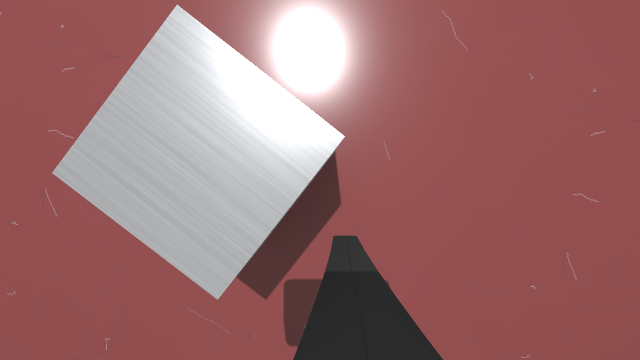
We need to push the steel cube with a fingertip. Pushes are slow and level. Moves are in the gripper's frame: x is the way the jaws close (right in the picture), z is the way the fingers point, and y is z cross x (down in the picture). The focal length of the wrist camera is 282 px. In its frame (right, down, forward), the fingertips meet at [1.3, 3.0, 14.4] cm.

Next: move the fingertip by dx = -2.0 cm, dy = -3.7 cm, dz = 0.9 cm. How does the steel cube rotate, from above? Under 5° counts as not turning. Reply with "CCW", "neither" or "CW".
CCW
